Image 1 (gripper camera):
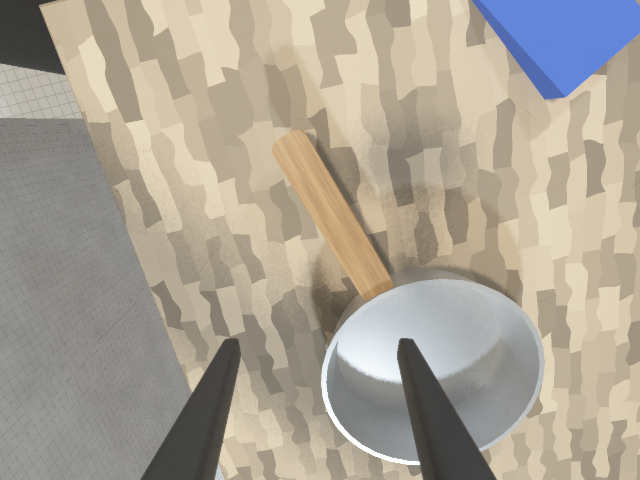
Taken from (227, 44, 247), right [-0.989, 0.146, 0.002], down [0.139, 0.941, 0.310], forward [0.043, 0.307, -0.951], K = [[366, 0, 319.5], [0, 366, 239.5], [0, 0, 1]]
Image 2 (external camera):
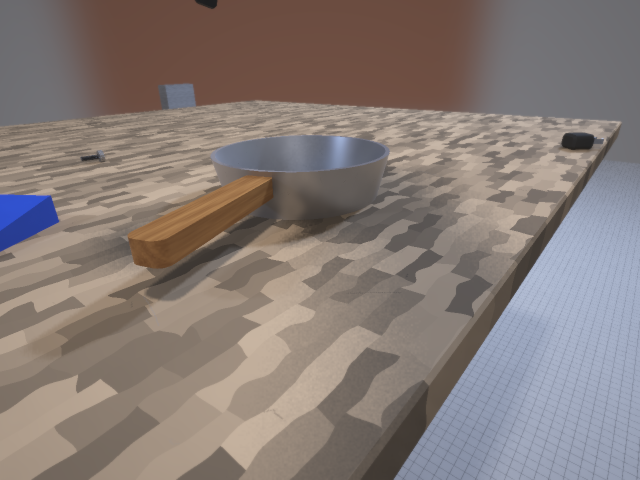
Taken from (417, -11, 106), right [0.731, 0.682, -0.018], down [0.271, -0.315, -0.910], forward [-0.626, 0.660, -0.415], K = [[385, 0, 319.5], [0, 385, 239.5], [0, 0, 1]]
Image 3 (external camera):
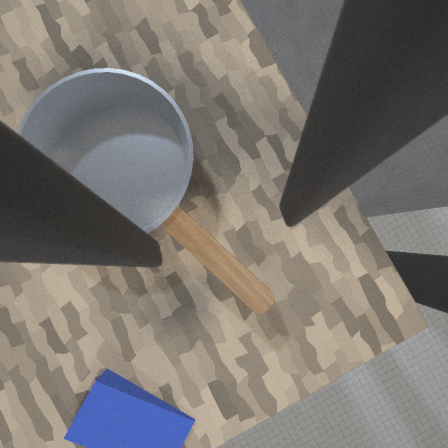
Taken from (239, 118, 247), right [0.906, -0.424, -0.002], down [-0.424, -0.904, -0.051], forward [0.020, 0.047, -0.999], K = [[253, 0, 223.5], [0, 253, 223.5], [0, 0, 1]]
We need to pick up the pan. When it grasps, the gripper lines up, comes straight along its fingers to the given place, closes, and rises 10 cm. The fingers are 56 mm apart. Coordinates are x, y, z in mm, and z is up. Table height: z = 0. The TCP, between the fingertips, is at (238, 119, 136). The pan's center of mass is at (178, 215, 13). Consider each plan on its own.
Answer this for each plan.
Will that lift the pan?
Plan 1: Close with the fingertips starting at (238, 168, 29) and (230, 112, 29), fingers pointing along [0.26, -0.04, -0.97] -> No.
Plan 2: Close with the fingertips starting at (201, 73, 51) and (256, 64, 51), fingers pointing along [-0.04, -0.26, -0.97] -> No.
